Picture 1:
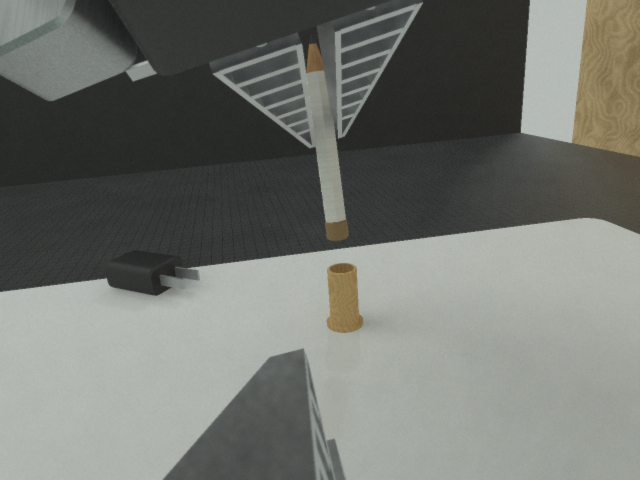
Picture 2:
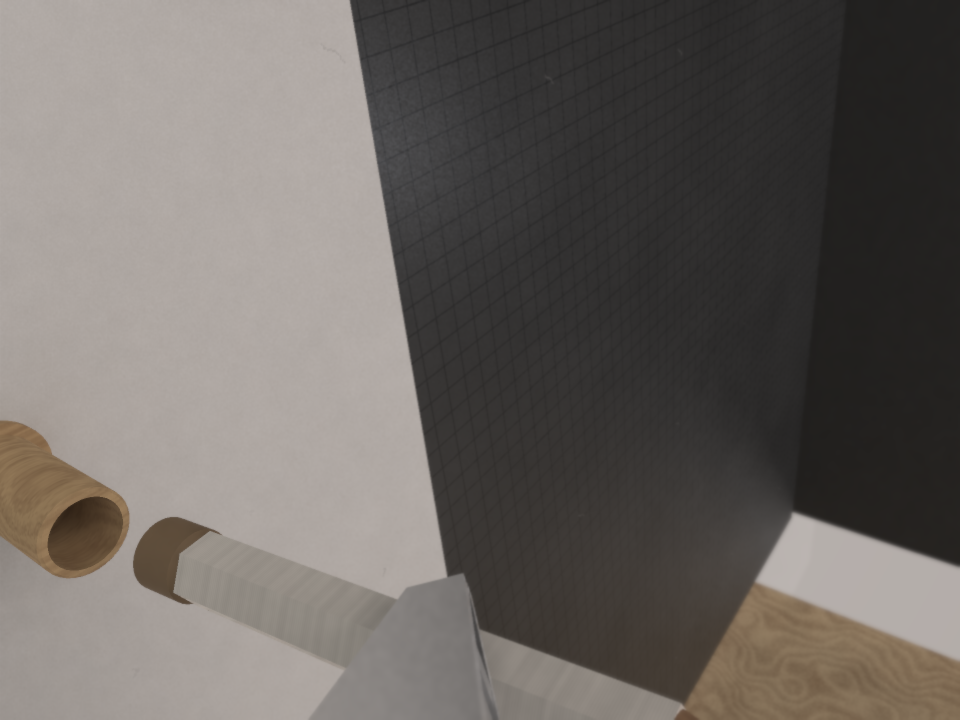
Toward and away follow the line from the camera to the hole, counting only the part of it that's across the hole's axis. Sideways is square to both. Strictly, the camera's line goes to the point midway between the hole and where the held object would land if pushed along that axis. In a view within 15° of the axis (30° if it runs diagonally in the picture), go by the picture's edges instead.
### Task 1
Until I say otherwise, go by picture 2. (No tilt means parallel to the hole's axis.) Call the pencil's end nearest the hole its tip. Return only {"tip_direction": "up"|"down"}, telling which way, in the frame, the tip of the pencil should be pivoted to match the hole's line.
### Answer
{"tip_direction": "up"}
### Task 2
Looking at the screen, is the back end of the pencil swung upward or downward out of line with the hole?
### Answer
upward
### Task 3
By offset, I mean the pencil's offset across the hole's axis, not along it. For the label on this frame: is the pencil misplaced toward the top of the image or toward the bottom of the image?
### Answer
Top
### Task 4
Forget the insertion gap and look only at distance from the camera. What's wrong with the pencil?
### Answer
Too far from the camera.
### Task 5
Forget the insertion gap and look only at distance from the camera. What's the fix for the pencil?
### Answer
Move it toward the camera.
